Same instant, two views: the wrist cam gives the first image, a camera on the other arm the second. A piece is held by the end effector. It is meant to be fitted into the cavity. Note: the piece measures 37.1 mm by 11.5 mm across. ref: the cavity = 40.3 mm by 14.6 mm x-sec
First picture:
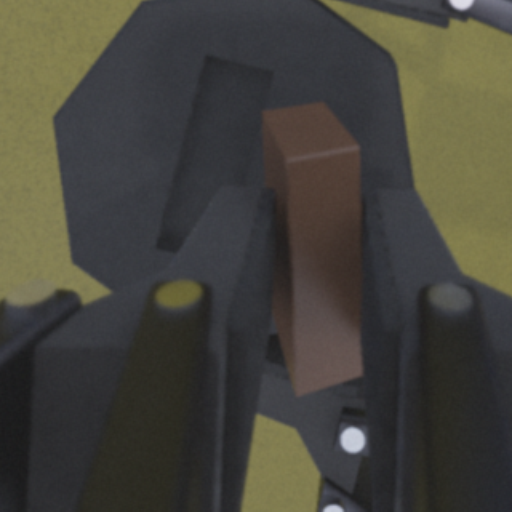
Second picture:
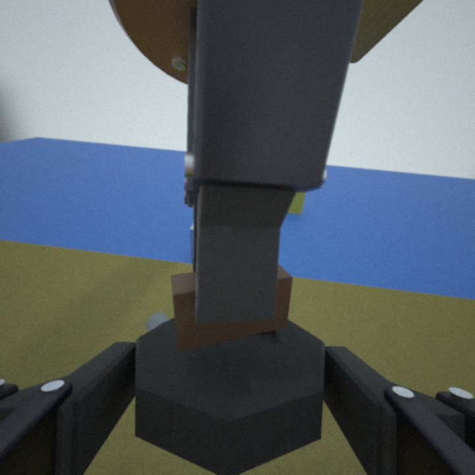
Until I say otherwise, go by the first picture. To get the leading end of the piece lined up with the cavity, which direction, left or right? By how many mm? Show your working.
Leading end at (296, 203), cavity at (214, 159)
Gap along the axis ≈ 10.8 mm
Pushed straight in, it lands at (299, 179)
Its miss has a component of 87.0 px right
Scale that way ≈ 4.89 px/mm
Offset = 87.0 / 4.89 = 17.8 mm
=> left, 17.8 mm
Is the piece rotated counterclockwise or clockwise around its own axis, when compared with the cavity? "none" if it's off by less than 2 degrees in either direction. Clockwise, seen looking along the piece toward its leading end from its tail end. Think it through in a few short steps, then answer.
Across its leading end, its midline runs from (265, 209) to (326, 196)
Matched to the cavity, that would run from (266, 200) to (325, 205)
So it's rolled about 17° counterclockwise
=> counterclockwise
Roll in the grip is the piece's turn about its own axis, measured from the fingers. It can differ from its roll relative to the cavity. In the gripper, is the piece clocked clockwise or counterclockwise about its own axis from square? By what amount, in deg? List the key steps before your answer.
Across its leading end, its midline runs from (265, 209) to (326, 196)
Square in the fingers, that would run from (265, 207) to (326, 199)
So it's rolled about 4° counterclockwise
=> counterclockwise, 4 degrees
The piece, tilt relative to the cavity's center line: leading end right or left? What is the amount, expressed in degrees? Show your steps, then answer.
Leading end at (296, 203)
20 mm back along its center line: (327, 269)
If it were straight, that would be at (289, 262)
The difference has a component of 39.3 px right
At about 6.58 px/mm, that's 39.3 / 6.58 = 6.0 mm
Its tail end leans asin(6.0 / 20) = 17° that way, so its leading end points left
=> left, 17 degrees
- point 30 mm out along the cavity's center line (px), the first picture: (174, 232)
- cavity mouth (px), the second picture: (231, 334)
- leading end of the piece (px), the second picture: (231, 327)
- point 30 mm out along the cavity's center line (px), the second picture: (233, 264)
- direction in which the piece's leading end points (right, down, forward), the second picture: [-0.02, 0.94, 0.34]
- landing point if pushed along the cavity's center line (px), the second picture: (230, 357)
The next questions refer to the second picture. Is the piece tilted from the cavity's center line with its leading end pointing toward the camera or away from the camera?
away
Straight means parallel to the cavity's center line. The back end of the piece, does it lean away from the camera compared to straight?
No
